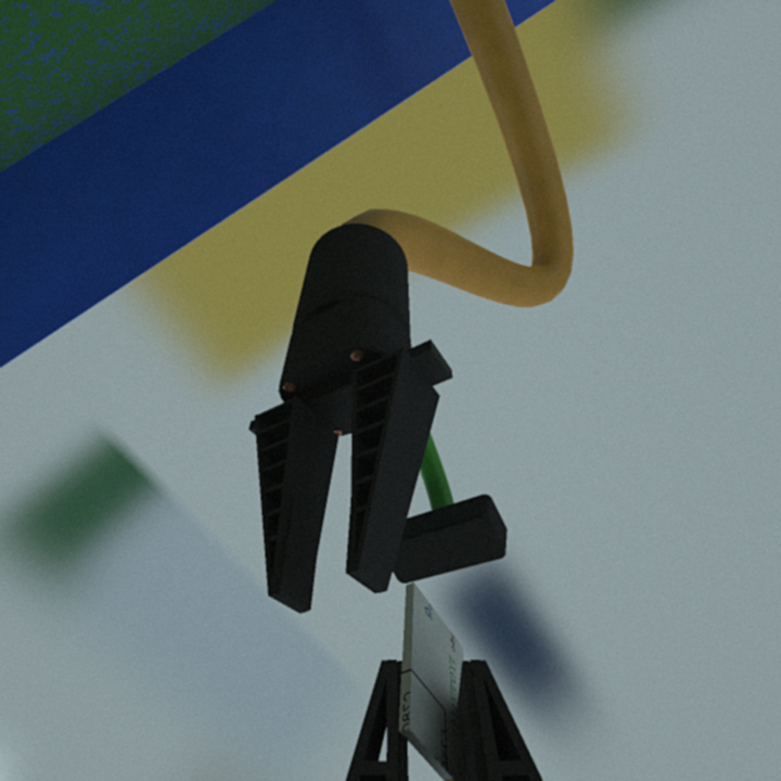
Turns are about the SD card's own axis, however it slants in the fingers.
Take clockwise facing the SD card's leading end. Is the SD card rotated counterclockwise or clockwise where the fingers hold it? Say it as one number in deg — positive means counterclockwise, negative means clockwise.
-31
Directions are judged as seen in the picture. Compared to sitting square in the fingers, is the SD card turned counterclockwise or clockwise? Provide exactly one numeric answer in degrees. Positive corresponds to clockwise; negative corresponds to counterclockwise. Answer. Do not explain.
-31
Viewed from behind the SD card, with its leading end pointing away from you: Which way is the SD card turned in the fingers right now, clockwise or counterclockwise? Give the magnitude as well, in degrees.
31 deg counterclockwise
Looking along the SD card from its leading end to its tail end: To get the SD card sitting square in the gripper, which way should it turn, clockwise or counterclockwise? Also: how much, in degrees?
31 deg counterclockwise
